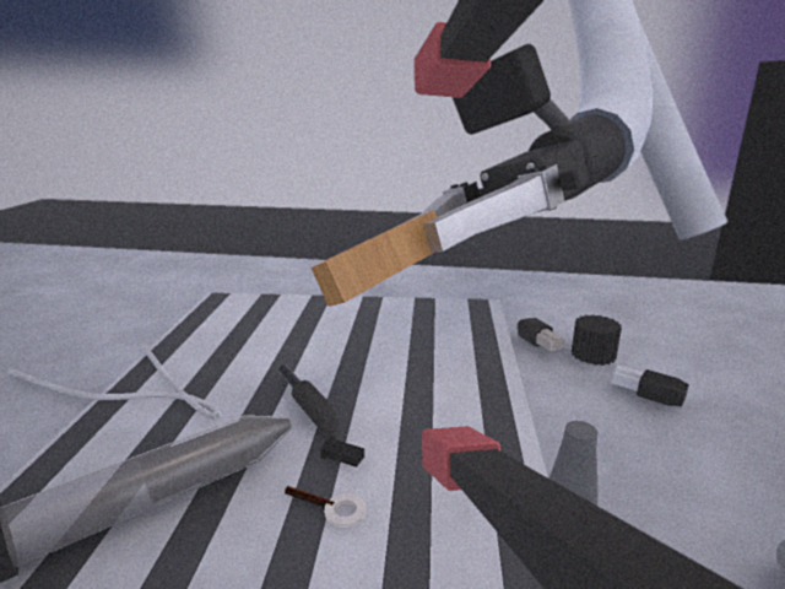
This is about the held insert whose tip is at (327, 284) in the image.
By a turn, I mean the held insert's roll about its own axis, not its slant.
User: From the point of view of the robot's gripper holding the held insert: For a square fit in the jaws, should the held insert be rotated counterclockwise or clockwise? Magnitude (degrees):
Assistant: Counterclockwise, 9 deg
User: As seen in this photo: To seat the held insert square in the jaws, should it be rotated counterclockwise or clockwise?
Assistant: Clockwise
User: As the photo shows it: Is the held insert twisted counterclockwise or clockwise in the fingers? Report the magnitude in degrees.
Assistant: Counterclockwise, 9 deg
